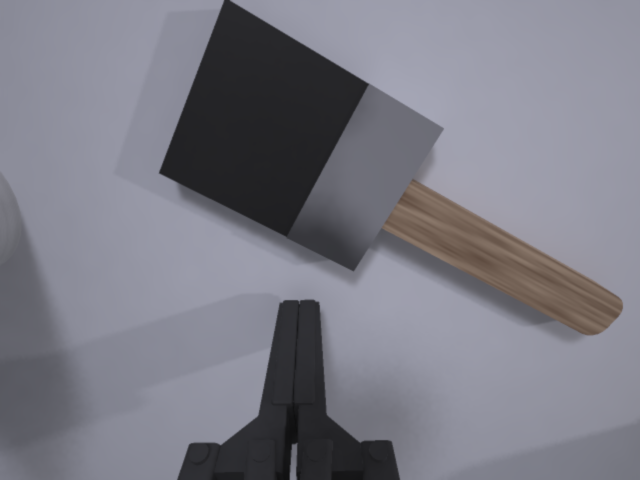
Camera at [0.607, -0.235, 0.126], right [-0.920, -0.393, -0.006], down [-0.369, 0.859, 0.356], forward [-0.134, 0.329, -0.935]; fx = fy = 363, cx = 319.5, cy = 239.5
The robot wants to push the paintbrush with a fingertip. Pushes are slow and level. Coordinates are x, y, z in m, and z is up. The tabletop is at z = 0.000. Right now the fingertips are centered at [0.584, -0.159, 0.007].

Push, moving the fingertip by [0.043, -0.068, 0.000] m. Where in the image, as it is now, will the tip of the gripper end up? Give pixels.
[253, 98]

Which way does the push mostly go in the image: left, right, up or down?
up

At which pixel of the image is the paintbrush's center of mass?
[376, 191]

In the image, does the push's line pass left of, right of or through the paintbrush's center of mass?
Left of it

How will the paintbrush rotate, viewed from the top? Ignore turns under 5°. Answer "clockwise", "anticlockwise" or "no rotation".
clockwise
